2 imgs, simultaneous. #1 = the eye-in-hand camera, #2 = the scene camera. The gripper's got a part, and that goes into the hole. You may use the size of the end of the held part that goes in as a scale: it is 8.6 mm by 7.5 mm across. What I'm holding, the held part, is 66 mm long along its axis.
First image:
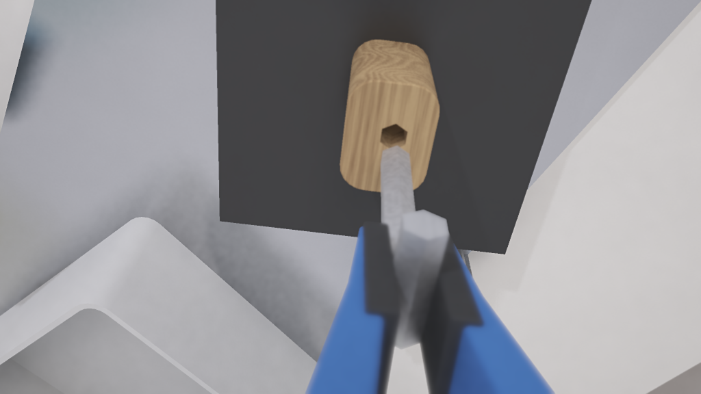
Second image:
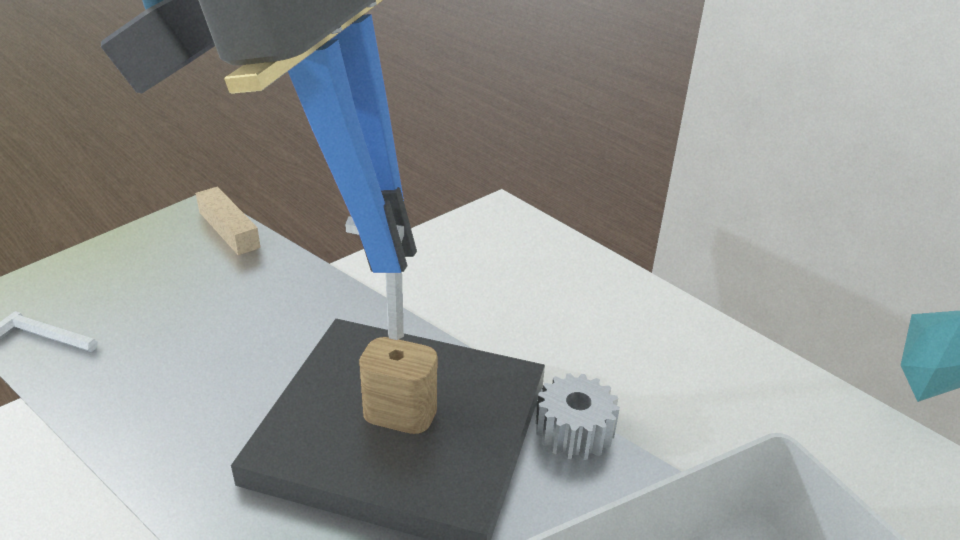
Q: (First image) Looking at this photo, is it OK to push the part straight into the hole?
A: Yes. It's lined up and straight, so slide it straight in.
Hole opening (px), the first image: (393, 136)
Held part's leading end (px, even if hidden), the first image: (394, 157)
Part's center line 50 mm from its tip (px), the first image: (401, 274)
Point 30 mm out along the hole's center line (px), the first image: (396, 189)
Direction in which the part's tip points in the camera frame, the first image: [0.04, -0.54, 0.84]
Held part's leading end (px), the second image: (395, 335)
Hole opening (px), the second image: (396, 355)
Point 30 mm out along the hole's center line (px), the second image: (395, 309)
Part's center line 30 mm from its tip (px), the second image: (394, 288)
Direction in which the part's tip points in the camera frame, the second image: [-0.04, 0.82, 0.58]
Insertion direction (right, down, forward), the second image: [-0.03, 0.81, 0.58]
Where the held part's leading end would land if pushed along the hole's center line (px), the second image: (396, 355)
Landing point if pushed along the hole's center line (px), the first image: (393, 136)
